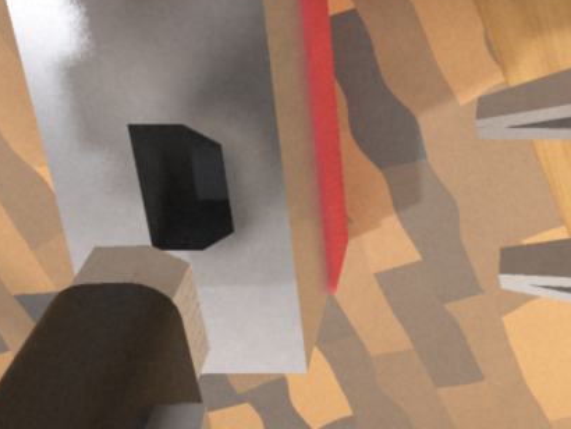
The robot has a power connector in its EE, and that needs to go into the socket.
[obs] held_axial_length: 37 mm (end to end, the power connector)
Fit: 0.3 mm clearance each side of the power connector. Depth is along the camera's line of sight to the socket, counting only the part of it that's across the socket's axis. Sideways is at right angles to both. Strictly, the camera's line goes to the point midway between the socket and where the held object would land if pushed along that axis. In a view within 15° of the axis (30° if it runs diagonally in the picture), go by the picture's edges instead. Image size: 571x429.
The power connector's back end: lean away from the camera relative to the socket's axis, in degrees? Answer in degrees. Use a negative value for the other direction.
0
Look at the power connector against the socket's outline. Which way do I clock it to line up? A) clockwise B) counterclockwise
A
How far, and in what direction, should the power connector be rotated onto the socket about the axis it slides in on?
2 degrees clockwise
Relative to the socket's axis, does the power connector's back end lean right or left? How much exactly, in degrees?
0°
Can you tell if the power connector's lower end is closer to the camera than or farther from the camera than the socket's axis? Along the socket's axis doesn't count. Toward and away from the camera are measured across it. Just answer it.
farther
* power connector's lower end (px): (157, 307)
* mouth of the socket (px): (184, 189)
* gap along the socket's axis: 10.9 mm
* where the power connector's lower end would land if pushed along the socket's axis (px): (187, 246)
